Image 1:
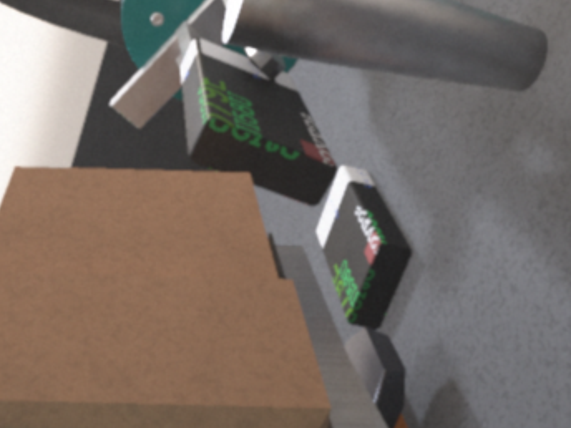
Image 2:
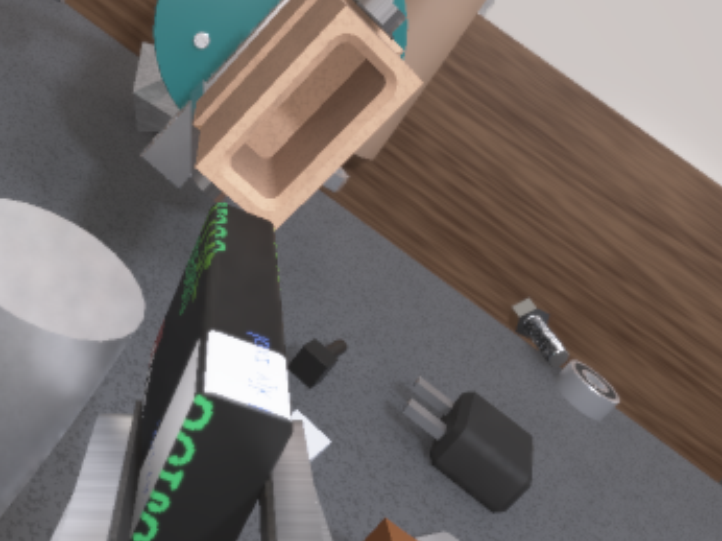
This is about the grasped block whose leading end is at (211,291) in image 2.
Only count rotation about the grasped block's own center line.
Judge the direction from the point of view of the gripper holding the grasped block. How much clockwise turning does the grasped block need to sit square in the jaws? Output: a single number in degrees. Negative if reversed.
-19.7
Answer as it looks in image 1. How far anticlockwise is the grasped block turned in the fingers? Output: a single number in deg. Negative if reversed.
19.7
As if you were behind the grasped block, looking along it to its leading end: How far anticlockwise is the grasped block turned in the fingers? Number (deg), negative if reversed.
-19.7
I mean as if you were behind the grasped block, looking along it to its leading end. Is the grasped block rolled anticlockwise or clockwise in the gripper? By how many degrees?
19.7° clockwise
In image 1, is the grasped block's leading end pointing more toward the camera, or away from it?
toward
